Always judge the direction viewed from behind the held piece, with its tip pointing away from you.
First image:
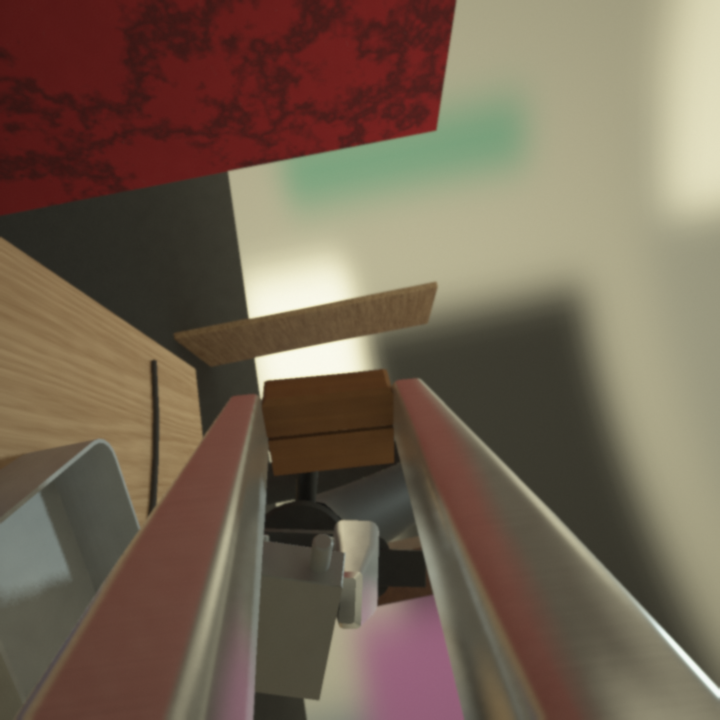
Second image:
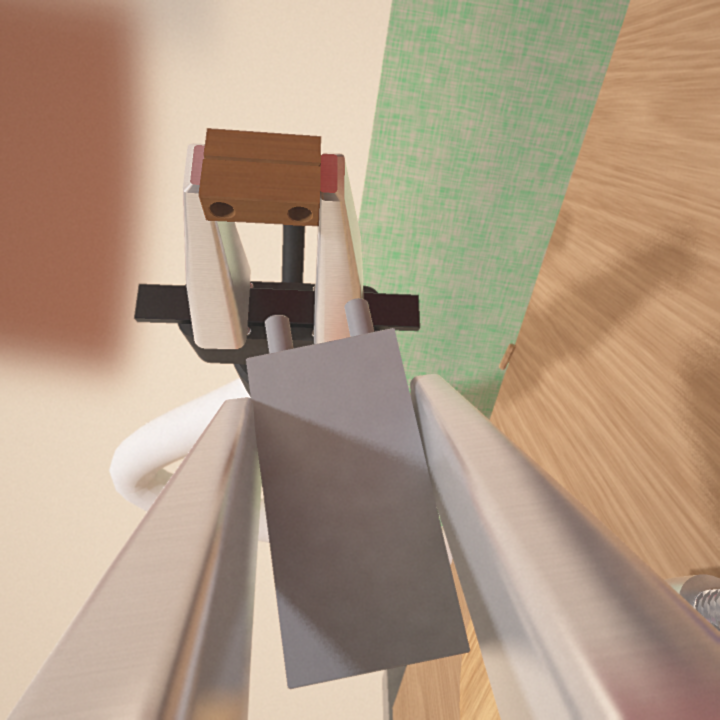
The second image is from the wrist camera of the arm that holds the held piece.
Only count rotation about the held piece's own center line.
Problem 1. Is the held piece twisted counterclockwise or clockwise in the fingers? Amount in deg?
5 degrees counterclockwise
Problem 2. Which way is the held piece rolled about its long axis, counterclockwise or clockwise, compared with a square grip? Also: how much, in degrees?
5 degrees counterclockwise
